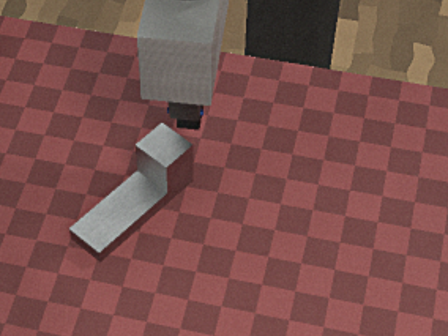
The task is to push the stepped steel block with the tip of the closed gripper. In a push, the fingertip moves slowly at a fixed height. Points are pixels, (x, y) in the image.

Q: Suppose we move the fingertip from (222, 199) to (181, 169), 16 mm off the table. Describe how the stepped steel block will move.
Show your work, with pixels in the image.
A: In the image, it goes mostly left.
The center of mass is at (145, 185).
The push's line passes above the center of mass.
Pushing left, above the center of mass, turns it counterclockwise.
Answer: It slides, and turns counterclockwise by about 20° (seen from above).
